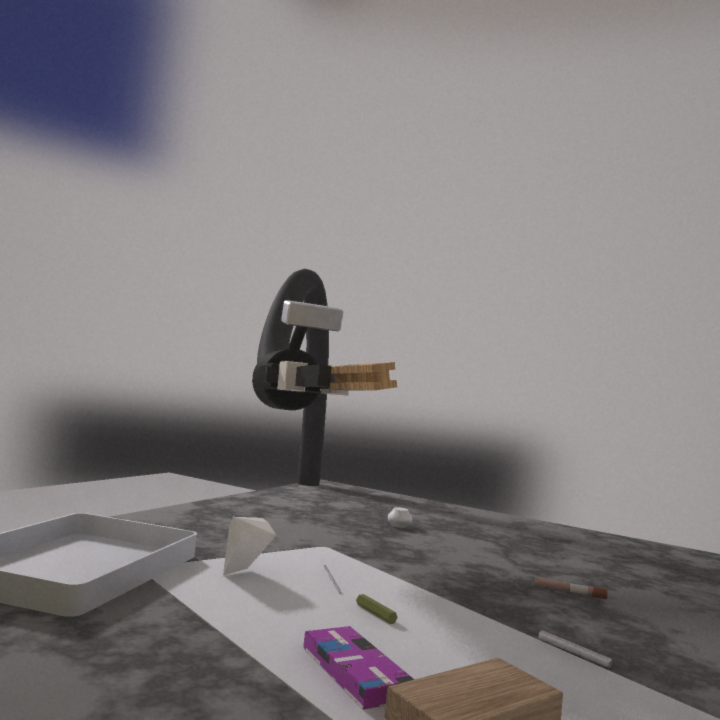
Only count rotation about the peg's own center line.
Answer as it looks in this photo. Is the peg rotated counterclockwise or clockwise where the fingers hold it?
counterclockwise

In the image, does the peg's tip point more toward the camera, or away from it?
toward
